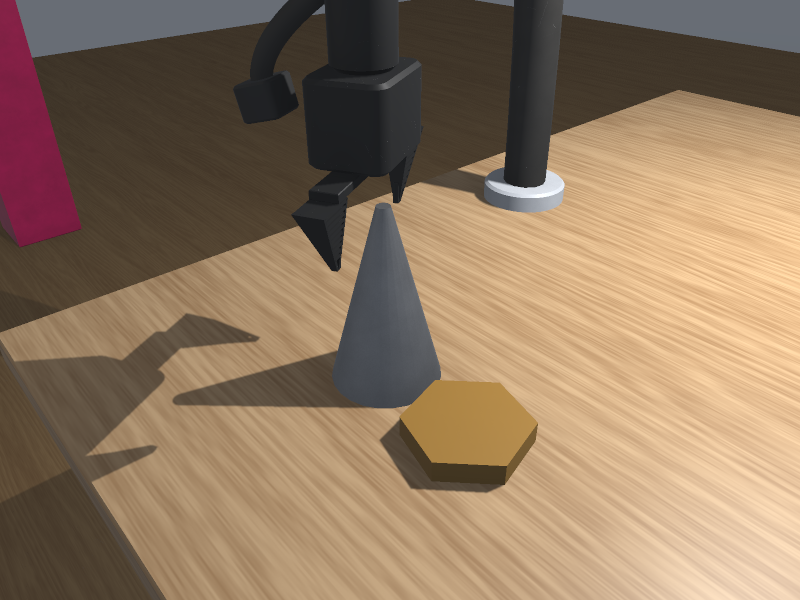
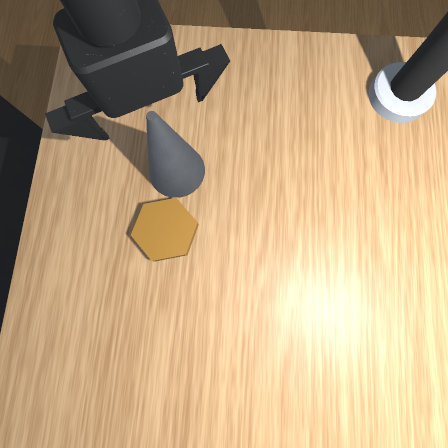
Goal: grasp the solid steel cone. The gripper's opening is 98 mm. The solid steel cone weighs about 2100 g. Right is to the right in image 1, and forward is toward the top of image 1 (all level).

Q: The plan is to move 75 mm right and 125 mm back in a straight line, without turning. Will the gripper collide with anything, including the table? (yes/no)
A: no
